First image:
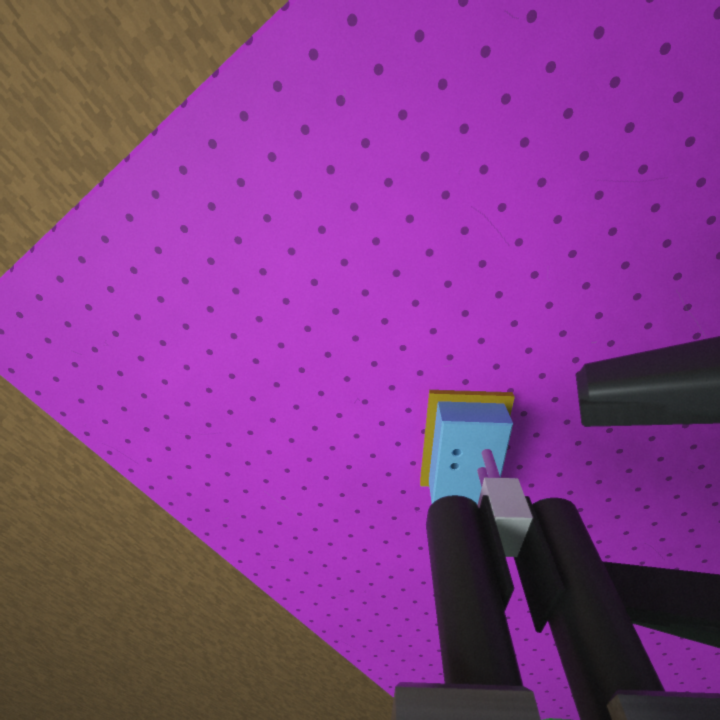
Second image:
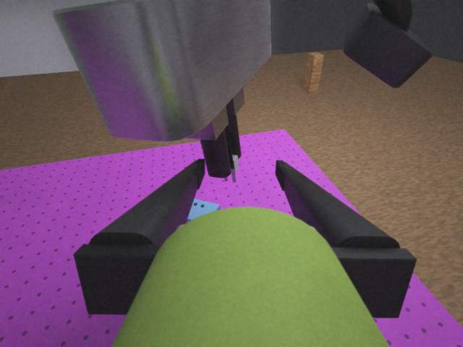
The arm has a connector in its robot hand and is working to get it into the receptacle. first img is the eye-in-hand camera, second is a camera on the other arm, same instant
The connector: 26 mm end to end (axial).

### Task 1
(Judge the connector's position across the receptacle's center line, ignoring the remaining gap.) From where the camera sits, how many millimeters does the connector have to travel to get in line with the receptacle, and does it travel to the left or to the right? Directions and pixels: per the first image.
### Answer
10 mm, to the left
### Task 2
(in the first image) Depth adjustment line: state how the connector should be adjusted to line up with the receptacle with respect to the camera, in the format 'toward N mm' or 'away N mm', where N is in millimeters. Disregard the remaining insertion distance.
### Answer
away 34 mm
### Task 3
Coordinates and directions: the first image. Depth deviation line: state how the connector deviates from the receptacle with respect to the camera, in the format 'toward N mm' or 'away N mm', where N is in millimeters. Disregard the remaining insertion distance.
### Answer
toward 34 mm
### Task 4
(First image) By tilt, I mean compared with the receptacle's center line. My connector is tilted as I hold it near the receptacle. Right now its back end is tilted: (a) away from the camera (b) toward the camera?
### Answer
a
